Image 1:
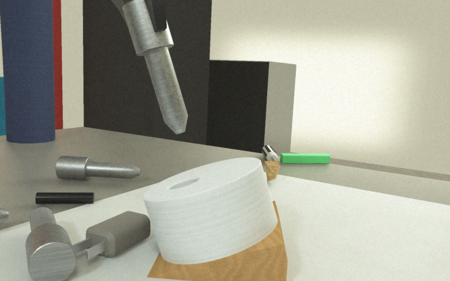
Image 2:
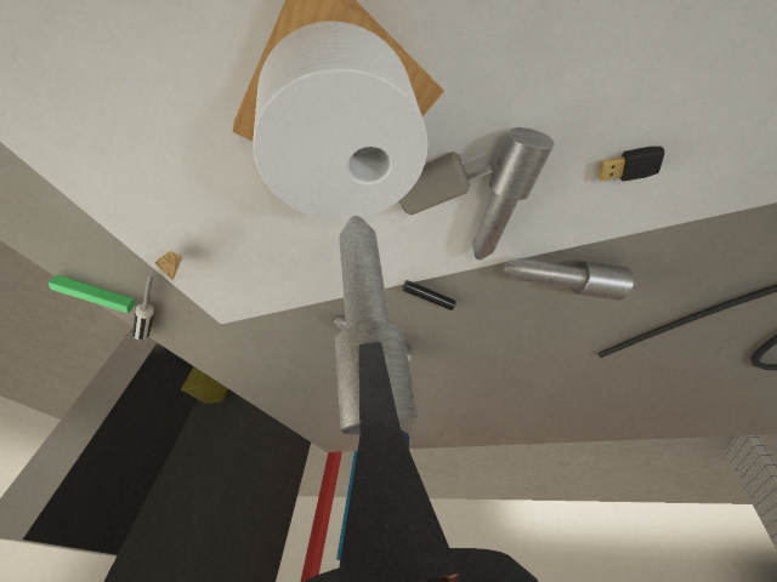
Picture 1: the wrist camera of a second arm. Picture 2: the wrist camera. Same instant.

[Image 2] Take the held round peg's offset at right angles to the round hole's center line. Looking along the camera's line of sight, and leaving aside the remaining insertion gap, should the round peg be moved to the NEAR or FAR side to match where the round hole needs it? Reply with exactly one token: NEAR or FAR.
NEAR
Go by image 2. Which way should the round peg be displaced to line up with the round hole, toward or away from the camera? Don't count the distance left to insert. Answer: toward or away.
toward
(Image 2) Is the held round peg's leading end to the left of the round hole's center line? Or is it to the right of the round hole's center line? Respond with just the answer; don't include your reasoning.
left
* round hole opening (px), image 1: [183, 183]
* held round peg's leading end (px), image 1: [180, 132]
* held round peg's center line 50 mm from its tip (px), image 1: [159, 64]
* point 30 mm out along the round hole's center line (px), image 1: [170, 142]
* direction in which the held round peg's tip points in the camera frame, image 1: [0.28, 0.95, 0.11]
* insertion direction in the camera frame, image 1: [0.28, 0.95, 0.13]
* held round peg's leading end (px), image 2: [355, 220]
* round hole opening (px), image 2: [369, 166]
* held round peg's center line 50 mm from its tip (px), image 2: [366, 313]
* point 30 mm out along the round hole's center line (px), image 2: [377, 207]
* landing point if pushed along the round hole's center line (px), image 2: [349, 173]
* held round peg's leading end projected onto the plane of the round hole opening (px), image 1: [194, 177]
